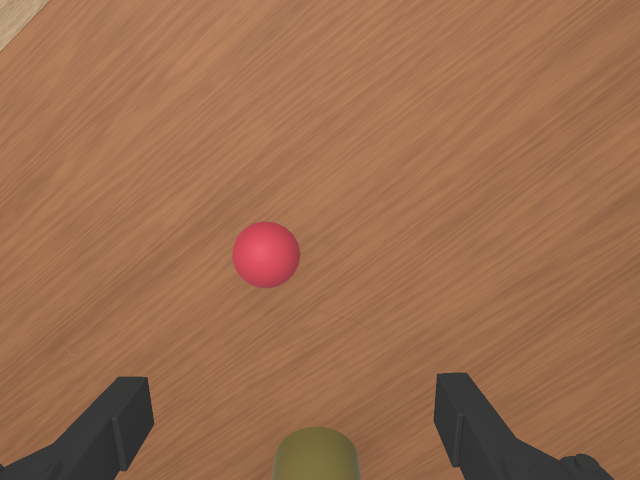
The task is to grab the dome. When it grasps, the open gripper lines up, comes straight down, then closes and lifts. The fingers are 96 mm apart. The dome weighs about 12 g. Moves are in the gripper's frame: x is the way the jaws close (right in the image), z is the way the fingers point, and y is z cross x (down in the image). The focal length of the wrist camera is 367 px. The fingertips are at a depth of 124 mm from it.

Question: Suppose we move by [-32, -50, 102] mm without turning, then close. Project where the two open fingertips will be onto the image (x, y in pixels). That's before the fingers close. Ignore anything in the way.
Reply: [163, 206] and [330, 204]

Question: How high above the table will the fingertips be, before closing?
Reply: 12 mm

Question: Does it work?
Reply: No.

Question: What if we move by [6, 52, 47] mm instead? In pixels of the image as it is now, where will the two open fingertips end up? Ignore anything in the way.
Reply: [218, 426] and [410, 424]

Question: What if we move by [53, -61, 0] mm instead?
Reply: [303, 221] and [626, 217]

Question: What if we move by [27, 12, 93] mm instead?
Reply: [268, 311] and [430, 310]

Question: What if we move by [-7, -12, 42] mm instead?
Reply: [174, 312] and [391, 310]

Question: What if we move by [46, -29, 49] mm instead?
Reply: [294, 269] and [509, 266]

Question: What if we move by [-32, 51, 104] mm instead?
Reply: [182, 360] and [330, 358]

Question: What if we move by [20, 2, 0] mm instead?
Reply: [210, 404] and [492, 401]
